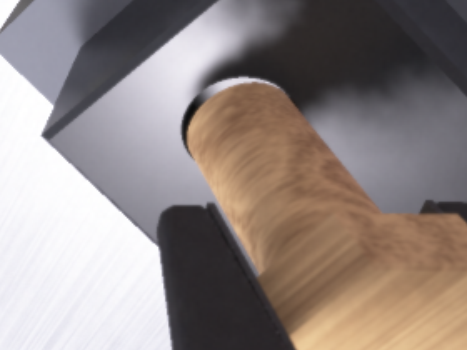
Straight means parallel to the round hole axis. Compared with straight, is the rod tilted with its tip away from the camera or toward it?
It's tilted with its tip toward the camera.
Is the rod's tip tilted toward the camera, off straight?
Yes.
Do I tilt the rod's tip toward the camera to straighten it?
No.
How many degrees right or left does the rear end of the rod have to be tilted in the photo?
21° left.
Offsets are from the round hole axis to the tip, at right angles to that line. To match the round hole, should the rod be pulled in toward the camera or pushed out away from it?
Pushed out
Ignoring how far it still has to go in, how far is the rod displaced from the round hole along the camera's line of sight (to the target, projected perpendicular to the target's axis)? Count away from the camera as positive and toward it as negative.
-2.9 mm
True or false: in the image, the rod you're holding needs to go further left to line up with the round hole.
False
